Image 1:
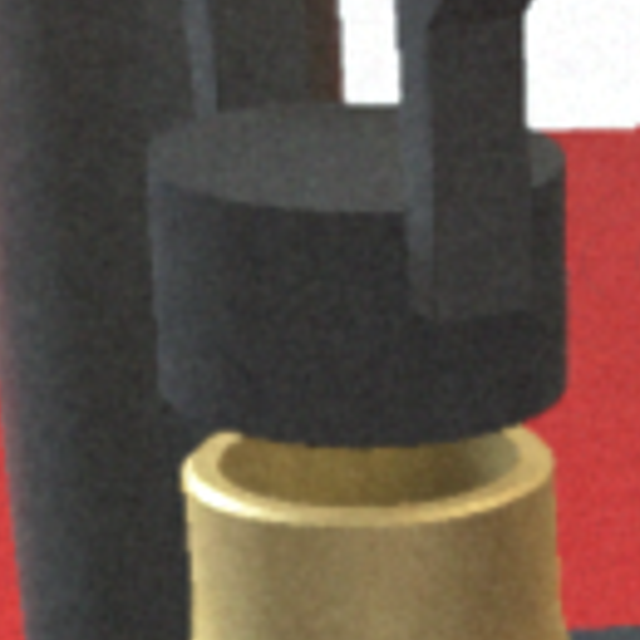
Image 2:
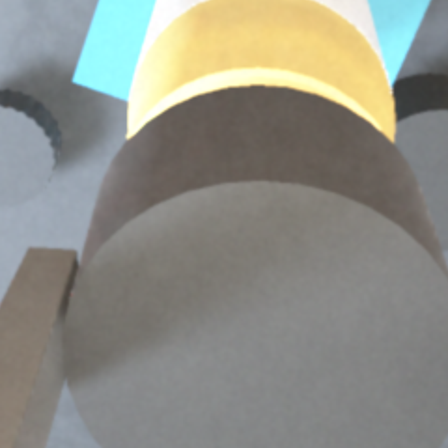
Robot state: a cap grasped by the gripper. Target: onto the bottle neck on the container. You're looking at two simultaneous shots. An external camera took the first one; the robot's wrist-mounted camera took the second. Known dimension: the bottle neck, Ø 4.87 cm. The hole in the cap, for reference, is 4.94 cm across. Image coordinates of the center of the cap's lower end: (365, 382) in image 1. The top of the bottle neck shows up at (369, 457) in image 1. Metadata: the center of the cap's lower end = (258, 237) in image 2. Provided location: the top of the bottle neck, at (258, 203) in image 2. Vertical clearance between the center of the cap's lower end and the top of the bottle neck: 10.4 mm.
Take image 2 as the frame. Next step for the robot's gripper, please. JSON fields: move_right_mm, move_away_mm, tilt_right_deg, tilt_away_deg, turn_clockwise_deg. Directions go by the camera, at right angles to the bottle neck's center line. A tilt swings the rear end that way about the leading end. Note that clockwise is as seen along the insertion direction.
{"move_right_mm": -0.1, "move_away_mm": 0.0, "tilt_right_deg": -1, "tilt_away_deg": 1, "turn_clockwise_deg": 0}
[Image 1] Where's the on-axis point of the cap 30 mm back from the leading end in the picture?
(358, 158)
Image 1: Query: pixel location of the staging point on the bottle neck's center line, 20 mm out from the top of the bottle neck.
(360, 311)
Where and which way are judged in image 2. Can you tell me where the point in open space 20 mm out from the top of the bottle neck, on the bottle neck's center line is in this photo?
(257, 272)
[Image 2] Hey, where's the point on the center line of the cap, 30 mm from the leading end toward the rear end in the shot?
(262, 358)
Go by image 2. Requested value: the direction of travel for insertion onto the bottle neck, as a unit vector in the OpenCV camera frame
[0.12, -0.32, 0.94]
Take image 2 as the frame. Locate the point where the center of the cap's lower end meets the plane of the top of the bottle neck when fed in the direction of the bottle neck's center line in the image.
(258, 203)
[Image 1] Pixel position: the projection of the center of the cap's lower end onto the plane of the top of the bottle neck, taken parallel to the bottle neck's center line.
(370, 457)
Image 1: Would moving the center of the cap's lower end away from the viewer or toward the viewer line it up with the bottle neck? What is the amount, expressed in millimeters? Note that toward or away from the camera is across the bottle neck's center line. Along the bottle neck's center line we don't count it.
Away, 0.1 mm
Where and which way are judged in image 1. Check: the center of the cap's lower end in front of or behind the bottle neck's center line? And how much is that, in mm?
In front, 0.1 mm
